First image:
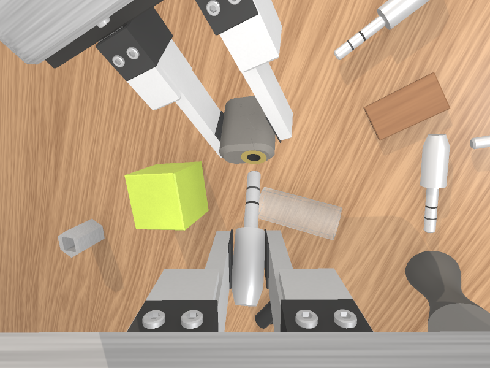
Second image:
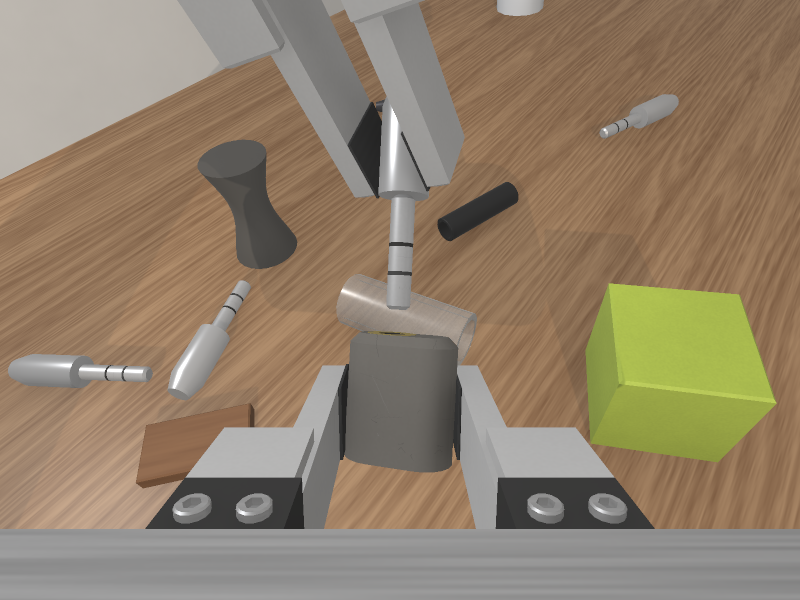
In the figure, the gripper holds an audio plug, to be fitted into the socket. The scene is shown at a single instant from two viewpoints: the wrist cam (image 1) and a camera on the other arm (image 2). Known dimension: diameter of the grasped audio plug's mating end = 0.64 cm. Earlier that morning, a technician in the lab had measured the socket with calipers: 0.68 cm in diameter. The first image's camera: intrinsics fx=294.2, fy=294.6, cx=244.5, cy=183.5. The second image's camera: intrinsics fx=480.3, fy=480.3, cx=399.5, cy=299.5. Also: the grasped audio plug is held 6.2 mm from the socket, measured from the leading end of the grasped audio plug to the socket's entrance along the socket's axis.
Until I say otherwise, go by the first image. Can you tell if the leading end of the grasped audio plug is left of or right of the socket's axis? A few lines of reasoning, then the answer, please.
Leading end at [254, 172], socket at [253, 157]
Gap along the axis ≈ 6.2 mm
Pushed straight in, it lands at [255, 161]
Its miss has a component of 1.7 px right
Scale that way ≈ 2.03 px/mm
Offset = 1.7 / 2.03 = 0.8 mm
So: Right
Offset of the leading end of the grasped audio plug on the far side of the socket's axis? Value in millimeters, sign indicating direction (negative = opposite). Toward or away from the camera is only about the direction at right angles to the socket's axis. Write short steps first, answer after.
The first image: leading end at [254, 172], socket at [253, 157]
The second image: leading end at [398, 309], socket at [391, 333]
Let g be the gap along the axis, d the offset away from the first image's camera, and s the offset to the right in the first image
s ≈ 0.8 mm
In the first image it looks 7.3 mm out along the axis: 0.86 g + 0.52 d = 7.3
In the second image it looks 6.4 mm out along the axis: 1.0 g + 0.06 d + 0.04 s = 6.4
Solving: g = 6.1 mm, d = 3.9 mm
So: +3.9
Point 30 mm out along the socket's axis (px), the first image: [249, 215]
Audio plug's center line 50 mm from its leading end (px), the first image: [247, 278]
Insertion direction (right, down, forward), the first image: [0.07, -0.90, 0.44]
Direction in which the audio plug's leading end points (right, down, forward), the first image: [0.07, -0.89, 0.44]
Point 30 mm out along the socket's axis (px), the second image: [398, 216]
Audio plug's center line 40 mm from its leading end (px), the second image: [405, 158]
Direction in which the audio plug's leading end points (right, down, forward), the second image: [-0.05, 1.00, 0.01]
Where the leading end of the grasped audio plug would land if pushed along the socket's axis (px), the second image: [396, 332]
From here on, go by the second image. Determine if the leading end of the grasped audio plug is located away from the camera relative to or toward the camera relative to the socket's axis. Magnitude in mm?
Away, 3.8 mm
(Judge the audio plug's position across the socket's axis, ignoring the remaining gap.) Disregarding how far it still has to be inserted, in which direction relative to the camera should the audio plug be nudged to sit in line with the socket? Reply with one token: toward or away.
toward
